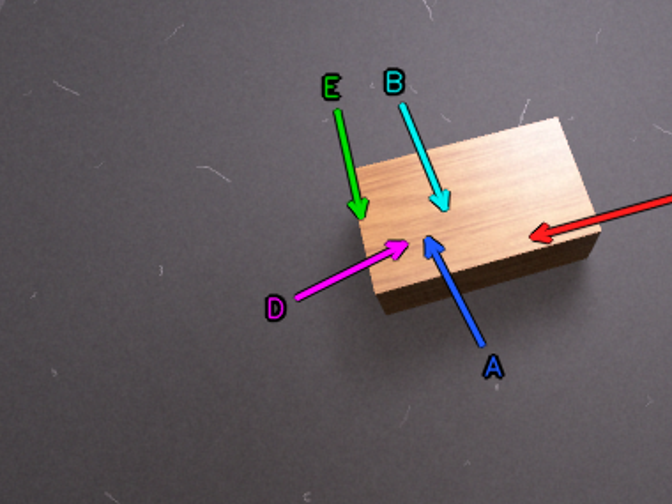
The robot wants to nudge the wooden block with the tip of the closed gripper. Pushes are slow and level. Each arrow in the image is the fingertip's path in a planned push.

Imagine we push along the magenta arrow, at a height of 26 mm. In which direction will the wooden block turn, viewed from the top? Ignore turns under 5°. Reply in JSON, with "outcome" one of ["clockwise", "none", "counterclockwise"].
{"outcome": "none"}
